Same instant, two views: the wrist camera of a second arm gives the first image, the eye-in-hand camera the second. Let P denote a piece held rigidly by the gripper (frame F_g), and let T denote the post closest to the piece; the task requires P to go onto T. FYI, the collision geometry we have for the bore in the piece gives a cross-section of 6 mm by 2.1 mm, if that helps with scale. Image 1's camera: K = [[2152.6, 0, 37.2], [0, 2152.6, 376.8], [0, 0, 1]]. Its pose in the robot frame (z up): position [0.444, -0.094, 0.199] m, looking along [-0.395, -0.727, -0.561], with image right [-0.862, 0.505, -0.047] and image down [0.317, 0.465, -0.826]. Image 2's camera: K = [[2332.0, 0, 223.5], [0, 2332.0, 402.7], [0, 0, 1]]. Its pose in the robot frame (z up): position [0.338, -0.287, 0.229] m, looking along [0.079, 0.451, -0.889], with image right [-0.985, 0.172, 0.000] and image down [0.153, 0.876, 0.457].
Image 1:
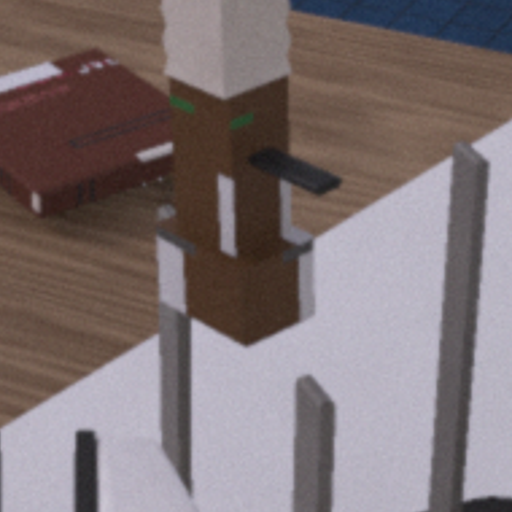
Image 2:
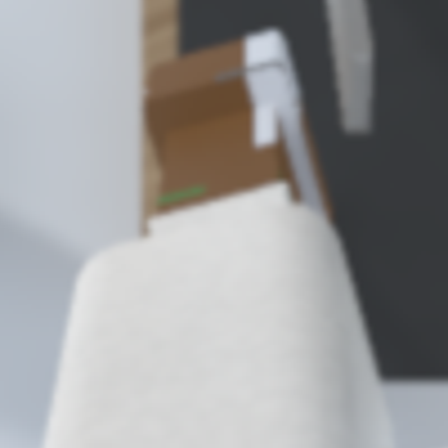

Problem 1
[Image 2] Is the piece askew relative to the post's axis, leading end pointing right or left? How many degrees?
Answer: 0°
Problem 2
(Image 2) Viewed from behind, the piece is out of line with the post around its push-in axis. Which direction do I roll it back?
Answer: Clockwise
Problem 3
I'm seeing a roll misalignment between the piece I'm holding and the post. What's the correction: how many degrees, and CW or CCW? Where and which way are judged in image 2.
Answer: 17° CW
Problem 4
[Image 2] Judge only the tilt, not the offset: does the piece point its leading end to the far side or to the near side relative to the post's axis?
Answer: far side
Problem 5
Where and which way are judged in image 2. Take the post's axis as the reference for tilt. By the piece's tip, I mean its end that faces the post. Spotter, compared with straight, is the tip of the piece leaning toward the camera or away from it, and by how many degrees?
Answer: Away from the camera, 4°
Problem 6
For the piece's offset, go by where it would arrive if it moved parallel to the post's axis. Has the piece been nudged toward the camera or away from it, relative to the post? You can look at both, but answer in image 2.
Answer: Toward it
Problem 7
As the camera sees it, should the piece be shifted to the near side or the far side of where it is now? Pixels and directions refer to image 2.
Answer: the far side
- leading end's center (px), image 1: (237, 309)
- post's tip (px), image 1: (315, 387)
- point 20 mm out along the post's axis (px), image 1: (321, 209)
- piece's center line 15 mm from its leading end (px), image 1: (231, 164)
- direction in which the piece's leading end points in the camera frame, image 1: [0.08, 0.86, 0.51]
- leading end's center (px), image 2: (240, 141)
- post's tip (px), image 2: (359, 95)
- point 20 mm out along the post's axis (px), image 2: (376, 207)
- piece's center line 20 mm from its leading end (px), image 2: (238, 246)
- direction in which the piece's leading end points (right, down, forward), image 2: [0.01, -0.40, 0.92]
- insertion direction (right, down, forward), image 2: [0.00, -0.46, 0.89]
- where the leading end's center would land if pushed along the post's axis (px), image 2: (239, 84)
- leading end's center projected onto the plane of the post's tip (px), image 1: (236, 403)
